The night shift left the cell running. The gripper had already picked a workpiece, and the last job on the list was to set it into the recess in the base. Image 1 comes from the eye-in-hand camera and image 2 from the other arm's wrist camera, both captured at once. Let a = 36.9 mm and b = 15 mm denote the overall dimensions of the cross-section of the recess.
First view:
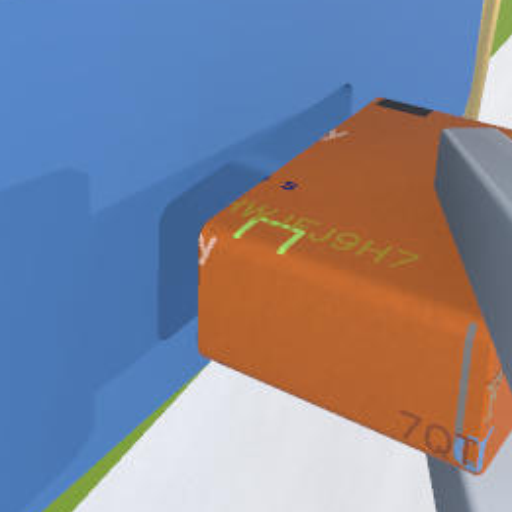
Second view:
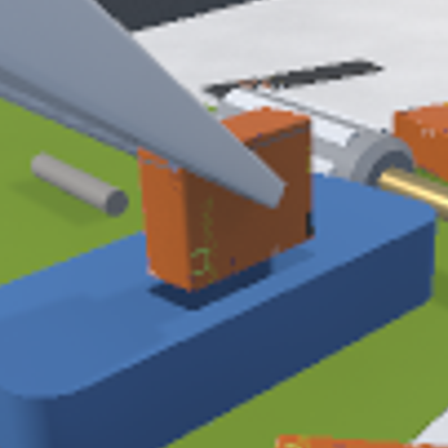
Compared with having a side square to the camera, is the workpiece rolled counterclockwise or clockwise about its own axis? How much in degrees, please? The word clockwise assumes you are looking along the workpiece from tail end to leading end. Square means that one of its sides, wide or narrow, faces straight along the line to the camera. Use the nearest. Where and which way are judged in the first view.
counterclockwise, 32.6°
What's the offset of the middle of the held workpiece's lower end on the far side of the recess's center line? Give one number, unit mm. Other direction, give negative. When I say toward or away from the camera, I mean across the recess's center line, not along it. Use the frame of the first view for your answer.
0.1
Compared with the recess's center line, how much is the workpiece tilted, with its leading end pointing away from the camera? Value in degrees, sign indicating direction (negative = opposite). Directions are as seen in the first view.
0.6
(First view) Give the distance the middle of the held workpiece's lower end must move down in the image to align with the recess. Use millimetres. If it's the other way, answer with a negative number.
-0.2
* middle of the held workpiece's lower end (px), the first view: (297, 214)
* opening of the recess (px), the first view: (264, 200)
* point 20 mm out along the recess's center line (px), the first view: (449, 265)
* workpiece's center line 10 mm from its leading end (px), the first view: (388, 244)
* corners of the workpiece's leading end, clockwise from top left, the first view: (196, 226), (381, 91), (373, 205), (195, 362)
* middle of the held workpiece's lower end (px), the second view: (233, 255)
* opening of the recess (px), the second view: (233, 271)
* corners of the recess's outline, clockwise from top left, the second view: (144, 290), (269, 236), (318, 254), (192, 312)
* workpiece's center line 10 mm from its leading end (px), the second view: (231, 210)
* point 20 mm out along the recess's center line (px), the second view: (229, 182)
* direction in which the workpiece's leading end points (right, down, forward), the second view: [0.06, 0.89, 0.45]
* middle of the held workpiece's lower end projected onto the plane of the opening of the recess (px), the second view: (234, 272)
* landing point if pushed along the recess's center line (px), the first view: (264, 202)
